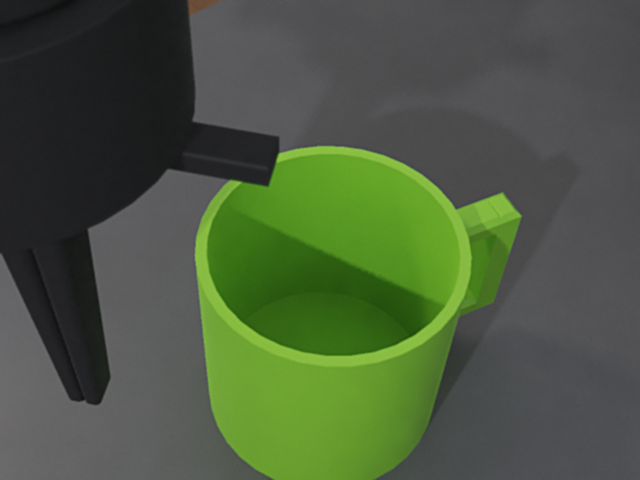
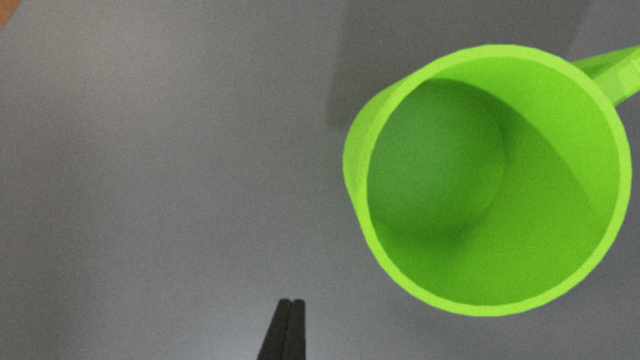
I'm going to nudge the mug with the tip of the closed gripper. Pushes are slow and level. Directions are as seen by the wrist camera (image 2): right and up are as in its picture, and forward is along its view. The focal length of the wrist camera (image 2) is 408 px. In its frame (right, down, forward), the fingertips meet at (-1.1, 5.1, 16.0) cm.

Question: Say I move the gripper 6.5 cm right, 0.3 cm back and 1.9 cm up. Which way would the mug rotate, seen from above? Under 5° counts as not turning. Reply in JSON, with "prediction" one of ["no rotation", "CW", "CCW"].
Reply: {"prediction": "CCW"}
